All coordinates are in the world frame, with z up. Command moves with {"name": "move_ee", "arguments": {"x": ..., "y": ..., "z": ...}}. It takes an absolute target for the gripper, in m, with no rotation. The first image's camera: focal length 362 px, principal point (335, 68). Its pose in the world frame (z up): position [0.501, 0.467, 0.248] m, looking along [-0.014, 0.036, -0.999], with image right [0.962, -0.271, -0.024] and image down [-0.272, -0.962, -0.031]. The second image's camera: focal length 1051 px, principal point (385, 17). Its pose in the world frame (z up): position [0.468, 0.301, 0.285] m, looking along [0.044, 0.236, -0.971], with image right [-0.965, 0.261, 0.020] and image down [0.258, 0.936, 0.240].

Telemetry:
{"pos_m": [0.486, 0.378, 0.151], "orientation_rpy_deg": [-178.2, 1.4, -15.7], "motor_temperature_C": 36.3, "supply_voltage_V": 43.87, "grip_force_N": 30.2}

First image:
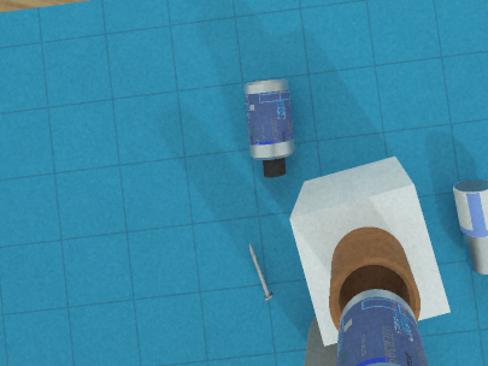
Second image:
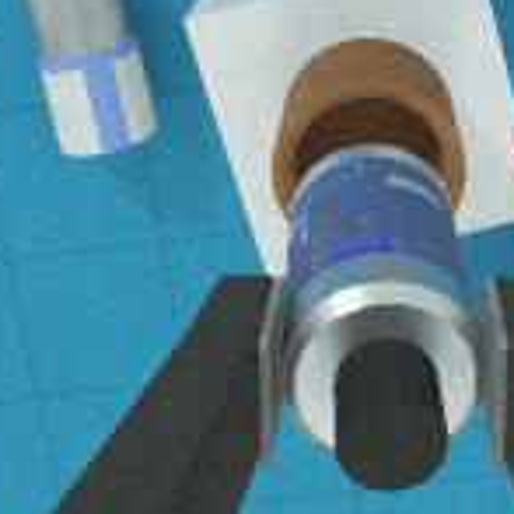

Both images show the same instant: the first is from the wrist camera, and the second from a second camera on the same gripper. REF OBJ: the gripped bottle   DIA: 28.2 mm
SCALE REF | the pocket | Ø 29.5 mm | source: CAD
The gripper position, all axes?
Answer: [0.486, 0.378, 0.151]
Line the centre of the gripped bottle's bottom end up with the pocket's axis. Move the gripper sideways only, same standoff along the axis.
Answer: {"name": "move_ee", "arguments": {"x": 0.486, "y": 0.377, "z": 0.151}}
